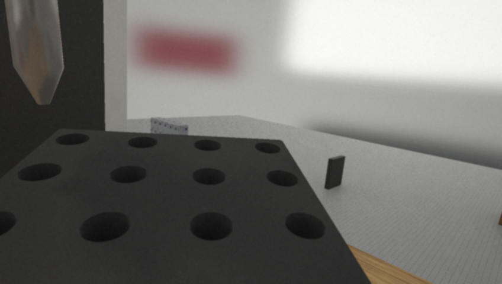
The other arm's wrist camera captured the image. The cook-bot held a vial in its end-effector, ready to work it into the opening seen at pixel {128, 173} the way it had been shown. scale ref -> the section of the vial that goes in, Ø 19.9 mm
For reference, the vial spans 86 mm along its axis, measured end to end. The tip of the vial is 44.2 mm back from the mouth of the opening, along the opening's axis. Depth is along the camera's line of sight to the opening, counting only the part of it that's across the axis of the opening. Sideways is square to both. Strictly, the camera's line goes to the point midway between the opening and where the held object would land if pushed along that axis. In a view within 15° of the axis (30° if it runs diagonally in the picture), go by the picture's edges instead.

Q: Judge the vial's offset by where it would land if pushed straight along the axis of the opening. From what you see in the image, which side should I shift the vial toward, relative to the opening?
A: The right

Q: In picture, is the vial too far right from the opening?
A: No

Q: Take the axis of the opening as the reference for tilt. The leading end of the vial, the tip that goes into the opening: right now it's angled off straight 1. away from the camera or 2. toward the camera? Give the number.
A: 2

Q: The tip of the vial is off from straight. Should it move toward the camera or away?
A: away

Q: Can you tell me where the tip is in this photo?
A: [43, 104]

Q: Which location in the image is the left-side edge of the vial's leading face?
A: [37, 104]

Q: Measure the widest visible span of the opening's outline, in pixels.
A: 38 px

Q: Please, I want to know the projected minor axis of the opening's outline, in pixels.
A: 17 px

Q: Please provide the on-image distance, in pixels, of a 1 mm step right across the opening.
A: 1.8

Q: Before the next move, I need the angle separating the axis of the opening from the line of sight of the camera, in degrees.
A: 61 degrees

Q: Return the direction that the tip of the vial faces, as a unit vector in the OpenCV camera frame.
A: [-0.04, 0.97, 0.23]

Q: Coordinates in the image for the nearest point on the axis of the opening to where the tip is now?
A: [125, 103]

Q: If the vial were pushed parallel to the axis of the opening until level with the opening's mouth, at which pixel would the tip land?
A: [55, 181]
